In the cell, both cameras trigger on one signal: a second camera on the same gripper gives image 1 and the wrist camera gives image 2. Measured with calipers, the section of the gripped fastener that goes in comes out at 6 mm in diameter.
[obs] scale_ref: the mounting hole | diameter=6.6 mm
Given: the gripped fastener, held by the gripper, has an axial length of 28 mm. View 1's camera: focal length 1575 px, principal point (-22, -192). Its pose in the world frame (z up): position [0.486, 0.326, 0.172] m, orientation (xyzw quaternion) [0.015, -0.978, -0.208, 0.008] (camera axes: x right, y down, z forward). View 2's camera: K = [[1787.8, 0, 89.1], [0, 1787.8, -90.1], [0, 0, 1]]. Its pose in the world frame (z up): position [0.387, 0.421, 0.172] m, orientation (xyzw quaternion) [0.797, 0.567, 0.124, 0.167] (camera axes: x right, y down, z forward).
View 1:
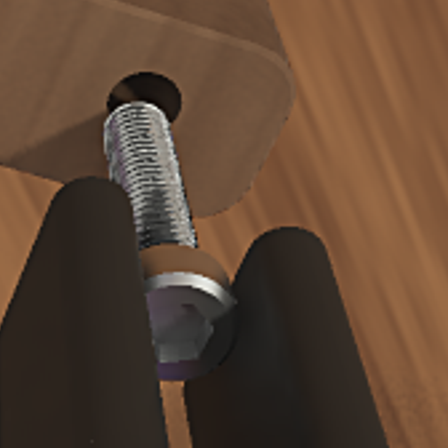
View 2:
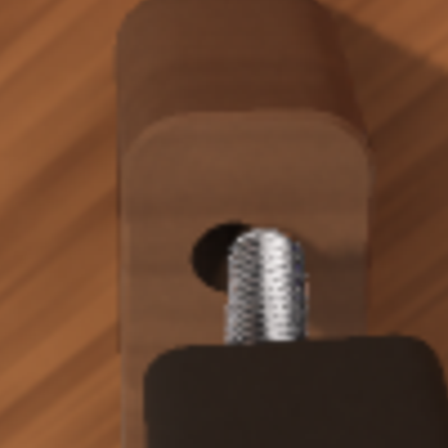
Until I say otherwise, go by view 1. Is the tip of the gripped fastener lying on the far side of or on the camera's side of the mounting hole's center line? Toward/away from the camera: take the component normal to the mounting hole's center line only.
Far side
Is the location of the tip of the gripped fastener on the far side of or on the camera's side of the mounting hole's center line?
Far side
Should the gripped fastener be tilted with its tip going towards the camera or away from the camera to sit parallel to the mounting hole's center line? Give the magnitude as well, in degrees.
5.6° towards
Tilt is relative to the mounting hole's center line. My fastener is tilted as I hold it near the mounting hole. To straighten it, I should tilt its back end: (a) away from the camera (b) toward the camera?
a
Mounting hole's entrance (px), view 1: (144, 103)
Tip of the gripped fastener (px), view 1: (136, 129)
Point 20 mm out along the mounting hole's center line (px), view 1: (172, 255)
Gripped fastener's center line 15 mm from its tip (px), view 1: (155, 225)
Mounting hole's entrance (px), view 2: (233, 257)
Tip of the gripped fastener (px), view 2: (266, 258)
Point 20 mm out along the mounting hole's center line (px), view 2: (257, 431)
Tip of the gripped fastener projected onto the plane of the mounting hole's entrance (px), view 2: (266, 254)
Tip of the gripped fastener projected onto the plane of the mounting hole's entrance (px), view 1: (135, 126)
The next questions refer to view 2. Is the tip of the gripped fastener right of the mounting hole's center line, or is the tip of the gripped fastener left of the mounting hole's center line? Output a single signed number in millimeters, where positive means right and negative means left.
2.5
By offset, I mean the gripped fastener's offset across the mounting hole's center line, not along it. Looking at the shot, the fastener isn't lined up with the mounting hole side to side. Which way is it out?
Right
